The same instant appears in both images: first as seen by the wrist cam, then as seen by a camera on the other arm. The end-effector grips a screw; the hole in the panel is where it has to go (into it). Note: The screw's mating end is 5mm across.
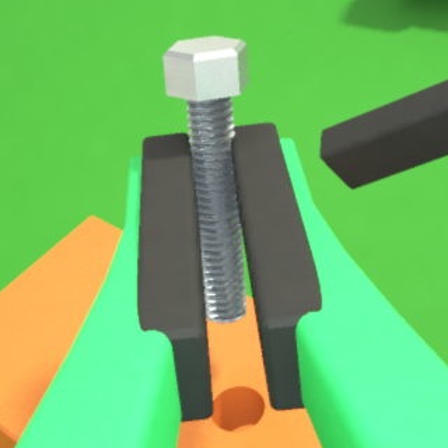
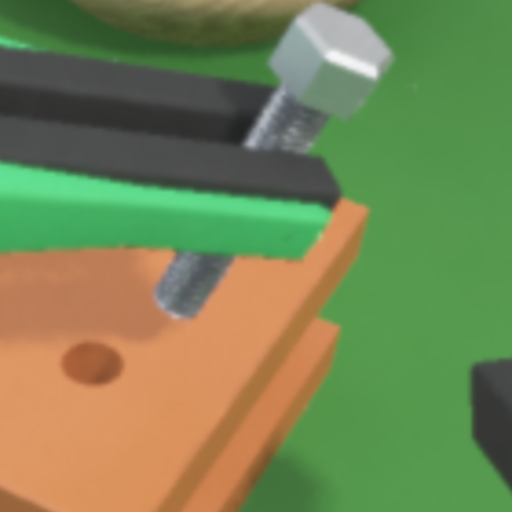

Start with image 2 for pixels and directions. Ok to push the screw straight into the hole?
No. Tilt the screw's top 21° left, pivoting on its tip. Shift the screw 7.4 mm left and 2.2 mm to the near side. Then guide it straight in.
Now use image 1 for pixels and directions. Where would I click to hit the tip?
[225, 314]
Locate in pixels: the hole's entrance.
[237, 408]
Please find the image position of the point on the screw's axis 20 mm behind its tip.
[212, 145]
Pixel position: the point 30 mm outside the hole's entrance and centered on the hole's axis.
[182, 208]
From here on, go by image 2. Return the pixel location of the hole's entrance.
[92, 363]
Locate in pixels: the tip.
[175, 302]
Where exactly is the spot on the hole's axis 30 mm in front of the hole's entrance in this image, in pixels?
[107, 94]
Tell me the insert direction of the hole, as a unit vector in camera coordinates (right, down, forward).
[-0.05, 0.70, 0.71]
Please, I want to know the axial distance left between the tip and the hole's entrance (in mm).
6.8 mm
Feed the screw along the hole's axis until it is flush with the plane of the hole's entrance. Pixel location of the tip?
[169, 354]
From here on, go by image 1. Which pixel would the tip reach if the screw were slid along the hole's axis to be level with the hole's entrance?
[236, 353]
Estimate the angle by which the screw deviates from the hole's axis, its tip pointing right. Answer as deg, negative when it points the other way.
-9
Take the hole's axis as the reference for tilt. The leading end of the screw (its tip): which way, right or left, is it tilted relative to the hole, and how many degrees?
Left, 9°
